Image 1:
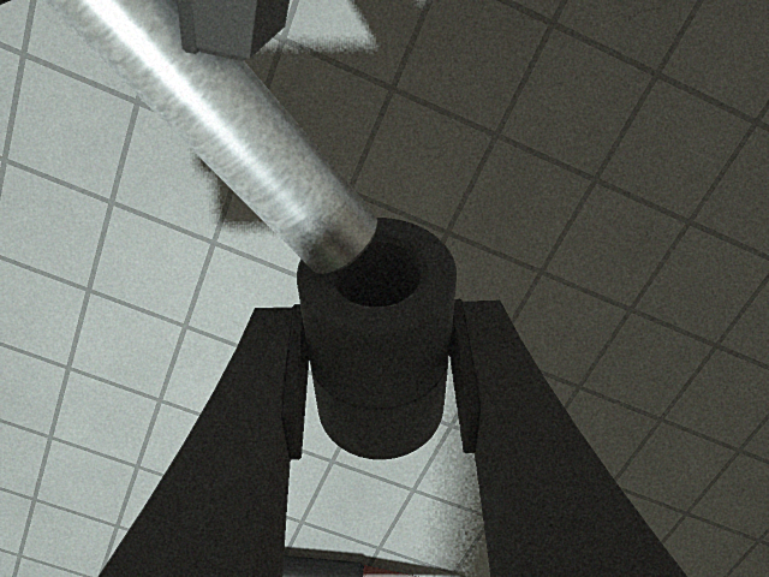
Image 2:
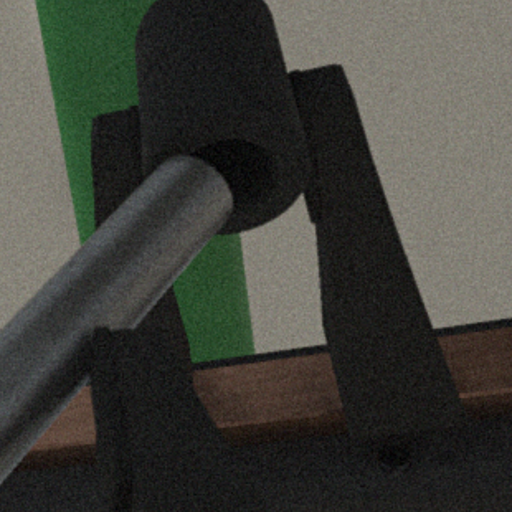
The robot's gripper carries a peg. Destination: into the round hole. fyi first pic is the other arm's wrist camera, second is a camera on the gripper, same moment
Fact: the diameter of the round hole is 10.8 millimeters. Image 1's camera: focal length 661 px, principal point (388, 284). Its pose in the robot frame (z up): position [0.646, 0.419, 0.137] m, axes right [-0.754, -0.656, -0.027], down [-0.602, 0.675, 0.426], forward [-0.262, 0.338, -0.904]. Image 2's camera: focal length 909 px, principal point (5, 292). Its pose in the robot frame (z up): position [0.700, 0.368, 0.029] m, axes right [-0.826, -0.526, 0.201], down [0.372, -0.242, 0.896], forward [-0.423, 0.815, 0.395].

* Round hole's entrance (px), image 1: (376, 269)
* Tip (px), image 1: (346, 244)
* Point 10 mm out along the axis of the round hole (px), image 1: (374, 205)
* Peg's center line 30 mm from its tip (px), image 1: (154, 36)
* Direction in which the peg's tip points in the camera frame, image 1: [0.57, 0.62, 0.54]
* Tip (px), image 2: (196, 188)
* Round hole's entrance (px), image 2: (226, 178)
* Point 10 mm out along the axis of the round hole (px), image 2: (236, 237)
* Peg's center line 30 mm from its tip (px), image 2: (43, 356)
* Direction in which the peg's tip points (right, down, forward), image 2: [0.62, -0.62, 0.49]
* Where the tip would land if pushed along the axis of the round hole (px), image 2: (194, 174)
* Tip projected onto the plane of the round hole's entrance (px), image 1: (347, 260)
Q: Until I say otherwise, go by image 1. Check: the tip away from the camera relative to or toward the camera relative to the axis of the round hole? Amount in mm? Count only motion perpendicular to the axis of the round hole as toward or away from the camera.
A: Away, 1.8 mm
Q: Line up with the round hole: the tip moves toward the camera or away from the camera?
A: Toward
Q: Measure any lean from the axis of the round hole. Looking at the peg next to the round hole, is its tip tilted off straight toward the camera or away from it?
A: Its tip is tilted off toward the camera.
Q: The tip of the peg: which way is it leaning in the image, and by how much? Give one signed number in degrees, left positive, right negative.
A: -34°
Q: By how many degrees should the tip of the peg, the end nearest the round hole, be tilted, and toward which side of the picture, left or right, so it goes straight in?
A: 34° to the left
